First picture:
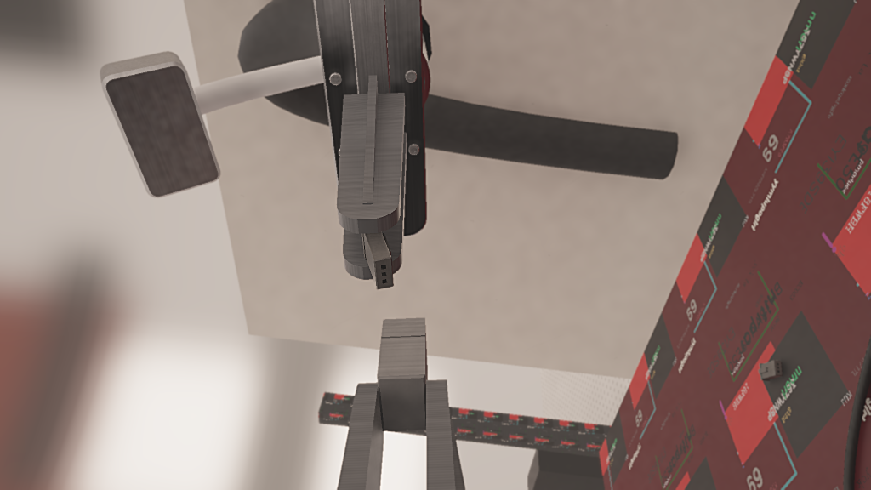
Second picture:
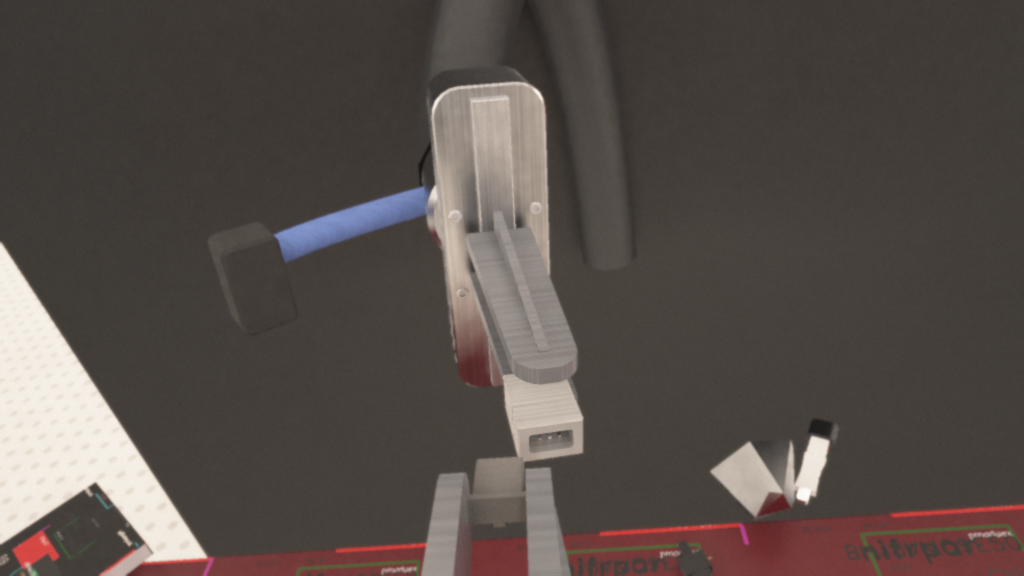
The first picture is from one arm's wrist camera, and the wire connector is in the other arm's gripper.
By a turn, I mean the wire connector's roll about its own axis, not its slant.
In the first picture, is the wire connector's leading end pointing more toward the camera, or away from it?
toward

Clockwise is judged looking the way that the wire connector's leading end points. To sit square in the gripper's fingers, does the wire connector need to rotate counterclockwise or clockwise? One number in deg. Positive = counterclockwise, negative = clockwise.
0.0
